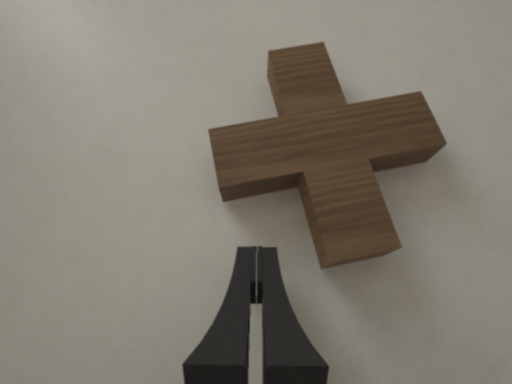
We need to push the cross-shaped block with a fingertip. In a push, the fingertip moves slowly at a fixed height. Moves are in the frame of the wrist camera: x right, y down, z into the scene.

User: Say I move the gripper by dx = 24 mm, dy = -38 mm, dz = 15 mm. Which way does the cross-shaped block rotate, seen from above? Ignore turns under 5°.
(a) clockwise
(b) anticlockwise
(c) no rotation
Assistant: c

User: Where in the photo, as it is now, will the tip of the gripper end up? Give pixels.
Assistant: (309, 163)

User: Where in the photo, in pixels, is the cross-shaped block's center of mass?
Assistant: (322, 146)
